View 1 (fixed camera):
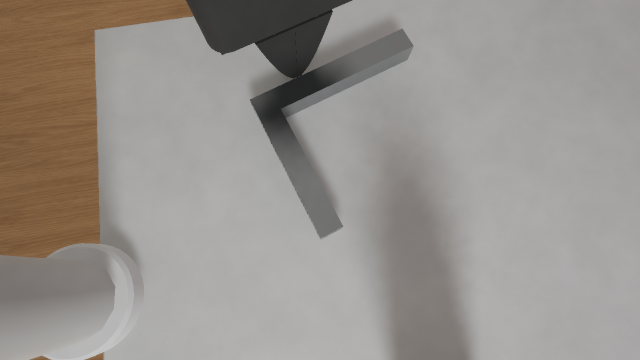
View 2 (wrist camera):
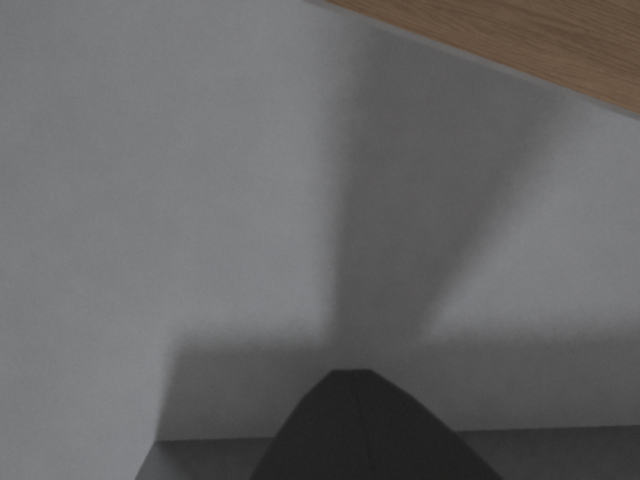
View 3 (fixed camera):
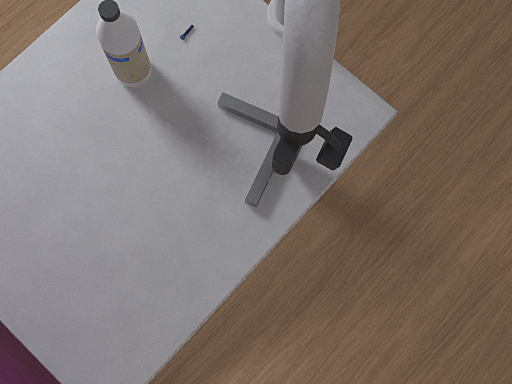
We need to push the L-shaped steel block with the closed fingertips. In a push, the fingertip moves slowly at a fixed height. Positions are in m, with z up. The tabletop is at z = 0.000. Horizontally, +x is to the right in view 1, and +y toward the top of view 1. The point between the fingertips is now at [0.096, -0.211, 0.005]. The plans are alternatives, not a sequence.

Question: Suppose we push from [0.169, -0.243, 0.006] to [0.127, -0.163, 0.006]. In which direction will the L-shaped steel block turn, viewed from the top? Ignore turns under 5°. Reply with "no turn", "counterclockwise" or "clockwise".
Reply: counterclockwise

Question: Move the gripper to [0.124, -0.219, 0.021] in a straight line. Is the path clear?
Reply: No

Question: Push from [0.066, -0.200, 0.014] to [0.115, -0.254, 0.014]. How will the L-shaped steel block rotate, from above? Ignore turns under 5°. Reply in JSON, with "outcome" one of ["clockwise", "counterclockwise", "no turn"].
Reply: {"outcome": "no turn"}

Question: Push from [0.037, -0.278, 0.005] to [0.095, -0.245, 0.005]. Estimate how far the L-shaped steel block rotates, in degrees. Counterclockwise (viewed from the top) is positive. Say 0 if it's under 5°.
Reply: -16

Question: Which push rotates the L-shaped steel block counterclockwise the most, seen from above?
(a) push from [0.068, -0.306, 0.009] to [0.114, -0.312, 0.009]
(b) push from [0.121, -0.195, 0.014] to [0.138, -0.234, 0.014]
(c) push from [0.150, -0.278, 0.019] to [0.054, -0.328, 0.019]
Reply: (a)

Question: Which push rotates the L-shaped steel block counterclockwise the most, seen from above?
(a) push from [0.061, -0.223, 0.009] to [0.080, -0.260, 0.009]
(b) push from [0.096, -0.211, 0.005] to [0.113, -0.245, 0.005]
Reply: (a)

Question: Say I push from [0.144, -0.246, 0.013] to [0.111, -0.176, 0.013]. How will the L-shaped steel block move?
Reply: It slides, and turns counterclockwise by about 20° (seen from above).

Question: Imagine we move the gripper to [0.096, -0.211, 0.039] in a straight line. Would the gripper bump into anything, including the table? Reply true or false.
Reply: false

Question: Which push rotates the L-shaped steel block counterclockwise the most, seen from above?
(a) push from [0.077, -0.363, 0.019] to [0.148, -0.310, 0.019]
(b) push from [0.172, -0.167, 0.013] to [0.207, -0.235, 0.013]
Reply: (a)

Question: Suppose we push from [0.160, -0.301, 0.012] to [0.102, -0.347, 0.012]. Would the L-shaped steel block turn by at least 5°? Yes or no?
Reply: Yes

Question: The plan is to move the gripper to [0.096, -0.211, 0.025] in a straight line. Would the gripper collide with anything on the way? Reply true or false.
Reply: false
